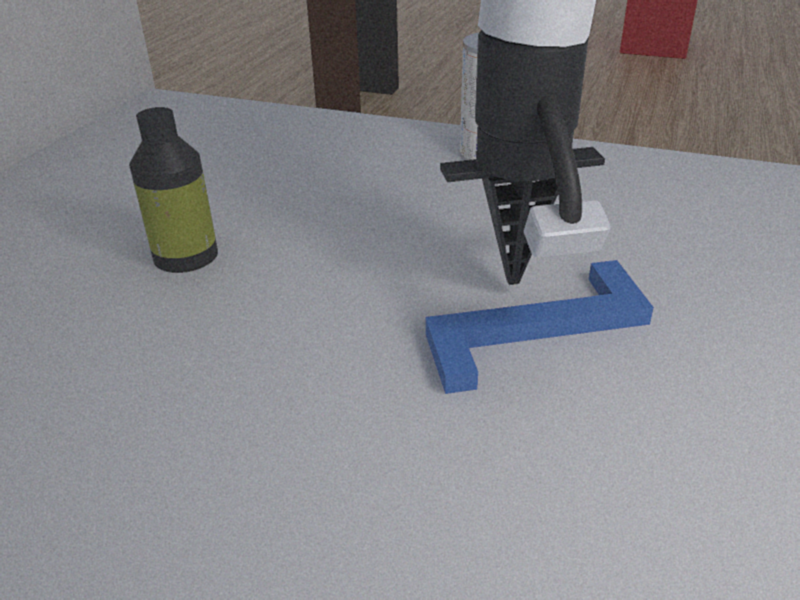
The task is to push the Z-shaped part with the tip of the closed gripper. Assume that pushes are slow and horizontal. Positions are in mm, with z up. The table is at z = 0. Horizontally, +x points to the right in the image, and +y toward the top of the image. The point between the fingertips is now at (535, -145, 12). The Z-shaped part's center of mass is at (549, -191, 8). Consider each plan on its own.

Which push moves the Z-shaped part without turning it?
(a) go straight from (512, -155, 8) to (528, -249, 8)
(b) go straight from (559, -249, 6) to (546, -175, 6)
(b)

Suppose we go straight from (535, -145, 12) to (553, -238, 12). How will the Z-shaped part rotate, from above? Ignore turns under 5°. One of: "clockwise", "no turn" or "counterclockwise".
counterclockwise

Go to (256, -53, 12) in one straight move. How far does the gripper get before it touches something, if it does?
About 215 mm

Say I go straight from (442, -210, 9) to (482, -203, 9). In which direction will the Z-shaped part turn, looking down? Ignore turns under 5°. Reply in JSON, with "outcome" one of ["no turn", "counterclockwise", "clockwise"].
{"outcome": "no turn"}

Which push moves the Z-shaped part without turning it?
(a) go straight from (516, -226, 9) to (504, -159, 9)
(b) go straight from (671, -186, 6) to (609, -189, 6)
(b)

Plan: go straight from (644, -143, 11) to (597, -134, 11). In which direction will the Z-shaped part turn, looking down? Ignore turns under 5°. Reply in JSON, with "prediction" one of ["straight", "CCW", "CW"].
{"prediction": "CCW"}

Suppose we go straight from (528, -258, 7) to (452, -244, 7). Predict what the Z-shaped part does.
It slides, and turns clockwise by about 20° (seen from above).

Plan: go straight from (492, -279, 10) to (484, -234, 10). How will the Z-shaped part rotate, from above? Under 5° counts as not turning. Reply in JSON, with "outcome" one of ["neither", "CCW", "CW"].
{"outcome": "CW"}

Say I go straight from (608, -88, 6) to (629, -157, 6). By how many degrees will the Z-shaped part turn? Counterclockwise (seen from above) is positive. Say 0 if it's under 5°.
-16

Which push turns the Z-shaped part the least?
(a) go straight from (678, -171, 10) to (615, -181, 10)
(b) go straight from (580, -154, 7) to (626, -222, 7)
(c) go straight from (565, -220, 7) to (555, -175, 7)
(a)
